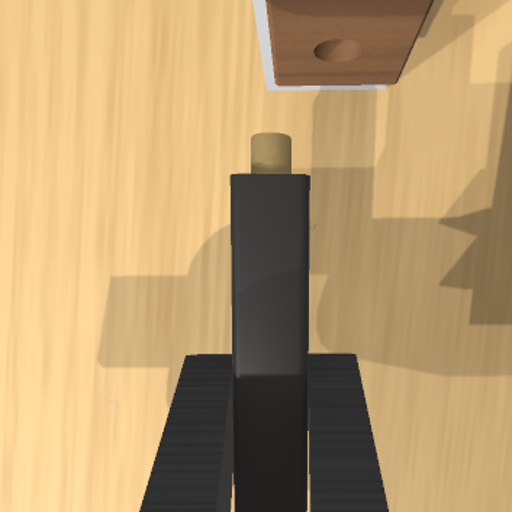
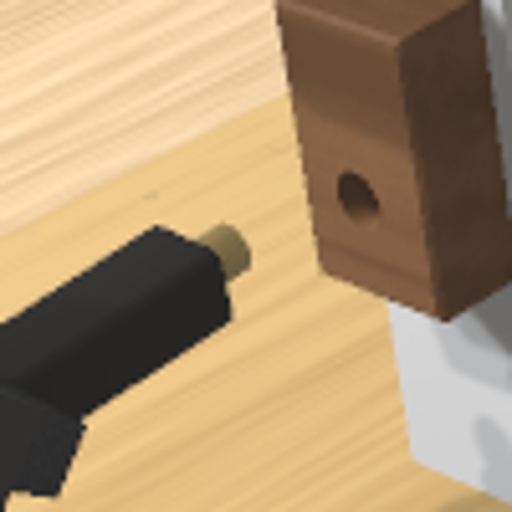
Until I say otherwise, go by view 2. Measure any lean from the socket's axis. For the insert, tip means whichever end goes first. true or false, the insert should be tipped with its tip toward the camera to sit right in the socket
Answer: false
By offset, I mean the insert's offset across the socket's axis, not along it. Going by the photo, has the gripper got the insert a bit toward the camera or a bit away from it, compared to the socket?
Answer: A bit away from the camera, 8.9 mm.
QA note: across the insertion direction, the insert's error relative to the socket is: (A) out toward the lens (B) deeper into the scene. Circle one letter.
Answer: B
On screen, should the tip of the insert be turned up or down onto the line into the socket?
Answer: down
